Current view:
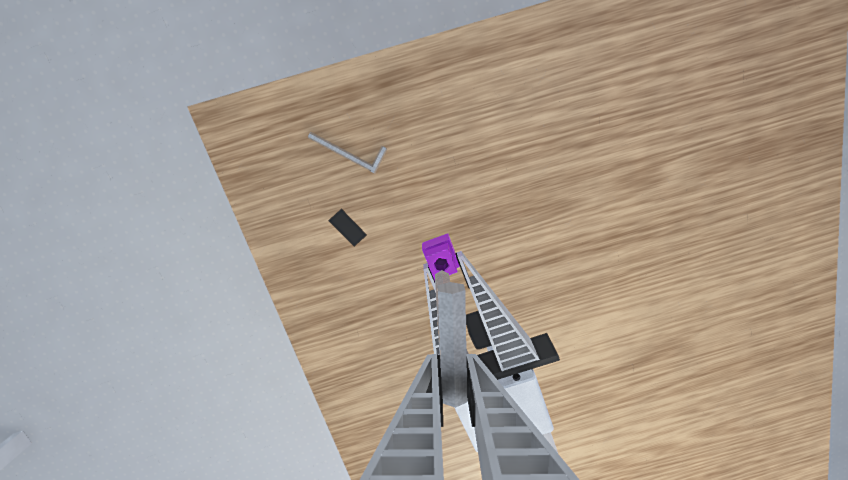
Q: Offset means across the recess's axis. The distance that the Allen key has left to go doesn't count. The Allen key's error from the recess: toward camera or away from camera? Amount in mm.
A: Toward camera, 1.7 mm.
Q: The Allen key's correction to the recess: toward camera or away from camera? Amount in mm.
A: Away from camera, 1.7 mm.
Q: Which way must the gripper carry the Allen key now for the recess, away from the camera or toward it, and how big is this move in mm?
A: Away from the camera, 1.7 mm.
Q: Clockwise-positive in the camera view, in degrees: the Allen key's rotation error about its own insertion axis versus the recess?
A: 18.5°
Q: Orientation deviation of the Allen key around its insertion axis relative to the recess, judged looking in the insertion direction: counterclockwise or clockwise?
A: clockwise
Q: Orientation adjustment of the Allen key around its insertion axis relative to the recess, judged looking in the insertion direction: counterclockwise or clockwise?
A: counterclockwise
